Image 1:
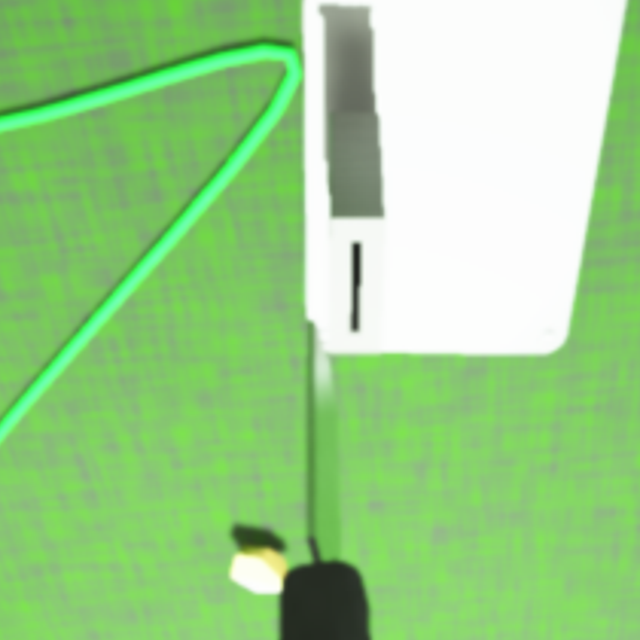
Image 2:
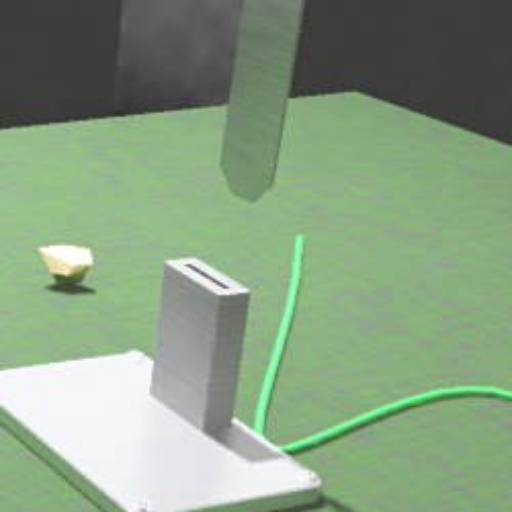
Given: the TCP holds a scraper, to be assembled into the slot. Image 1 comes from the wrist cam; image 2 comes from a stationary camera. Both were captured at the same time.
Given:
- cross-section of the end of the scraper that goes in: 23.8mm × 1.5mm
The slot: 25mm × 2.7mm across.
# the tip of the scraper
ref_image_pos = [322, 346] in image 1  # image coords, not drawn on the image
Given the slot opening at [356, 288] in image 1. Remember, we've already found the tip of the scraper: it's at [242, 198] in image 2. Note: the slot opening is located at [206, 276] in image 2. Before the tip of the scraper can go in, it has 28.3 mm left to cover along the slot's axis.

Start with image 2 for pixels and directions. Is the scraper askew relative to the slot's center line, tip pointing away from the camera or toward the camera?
away
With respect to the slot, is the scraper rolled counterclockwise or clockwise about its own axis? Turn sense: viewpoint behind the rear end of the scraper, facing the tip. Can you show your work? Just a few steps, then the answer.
Across its tip, its midline runs from [232, 193] to [252, 202]
Matched to the slot, that would run from [234, 193] to [250, 203]
So it's rolled about 12° counterclockwise
Answer: counterclockwise
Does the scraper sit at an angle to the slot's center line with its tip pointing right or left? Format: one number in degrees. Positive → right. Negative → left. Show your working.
Tip at [242, 198]
50 mm back along its center line: [265, 50]
If it were straight, that would be at [262, 48]
The difference has a component of 3.7 px right
At about 3.12 px/mm, that's 3.7 / 3.12 = 1.2 mm
Its rear end leans asin(1.2 / 50) = 1° that way, so its tip points left
Answer: -1
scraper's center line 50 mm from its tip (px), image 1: [324, 498]
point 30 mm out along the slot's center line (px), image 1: [357, 368]
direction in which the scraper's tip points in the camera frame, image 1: [-0.02, -0.70, 0.72]
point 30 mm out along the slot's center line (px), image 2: [217, 191]
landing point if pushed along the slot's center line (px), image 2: [231, 278]
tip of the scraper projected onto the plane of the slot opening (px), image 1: [324, 272]
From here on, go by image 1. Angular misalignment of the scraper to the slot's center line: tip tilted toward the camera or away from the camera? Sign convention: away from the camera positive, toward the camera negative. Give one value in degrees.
+3
